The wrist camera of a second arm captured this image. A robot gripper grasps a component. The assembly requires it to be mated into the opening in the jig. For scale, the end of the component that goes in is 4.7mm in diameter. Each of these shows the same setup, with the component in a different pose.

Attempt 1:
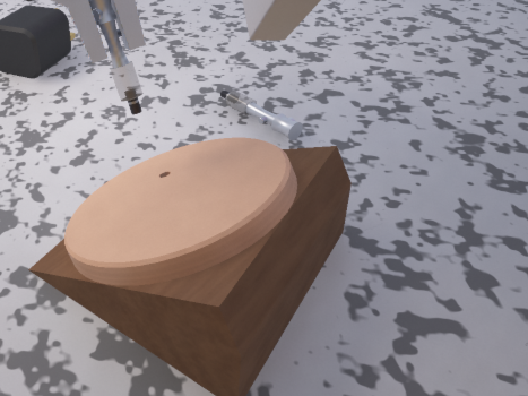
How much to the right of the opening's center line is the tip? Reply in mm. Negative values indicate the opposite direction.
-0.1

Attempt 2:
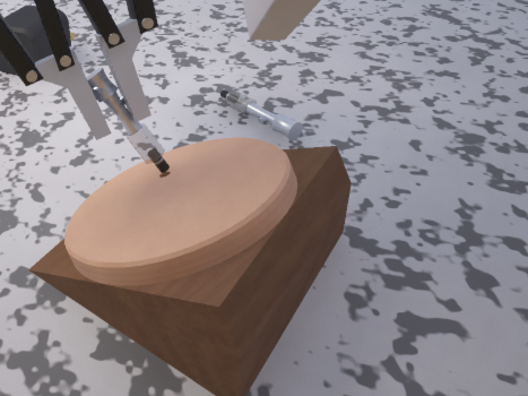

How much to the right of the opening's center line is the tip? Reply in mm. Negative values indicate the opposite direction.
+1.1

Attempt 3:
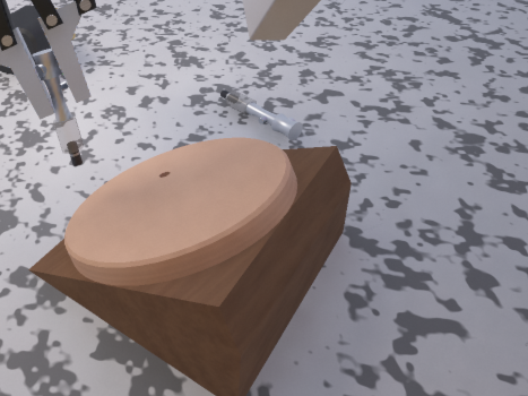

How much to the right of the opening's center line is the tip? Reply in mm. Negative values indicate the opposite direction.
-33.3
